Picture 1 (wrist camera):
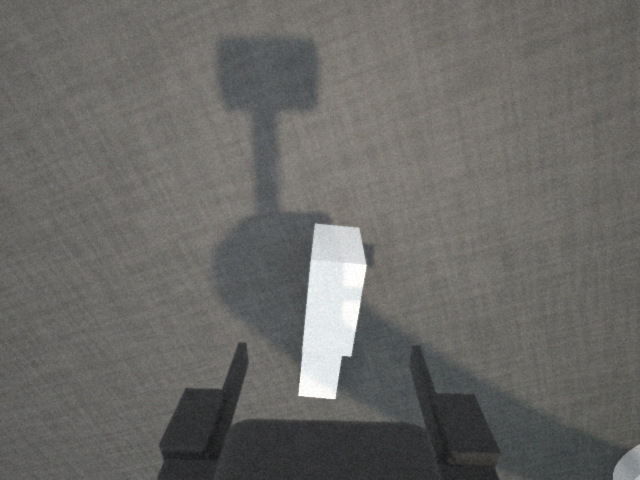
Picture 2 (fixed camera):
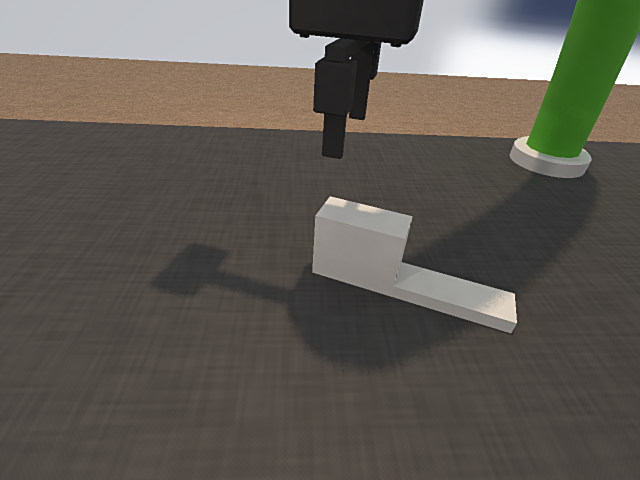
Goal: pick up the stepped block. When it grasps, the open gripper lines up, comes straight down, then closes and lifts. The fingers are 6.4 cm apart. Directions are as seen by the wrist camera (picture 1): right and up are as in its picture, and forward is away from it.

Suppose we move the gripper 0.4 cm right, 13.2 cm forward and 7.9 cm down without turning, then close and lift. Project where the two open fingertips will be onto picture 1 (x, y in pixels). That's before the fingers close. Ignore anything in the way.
(287, 401) and (371, 402)

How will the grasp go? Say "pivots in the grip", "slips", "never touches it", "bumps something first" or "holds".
never touches it
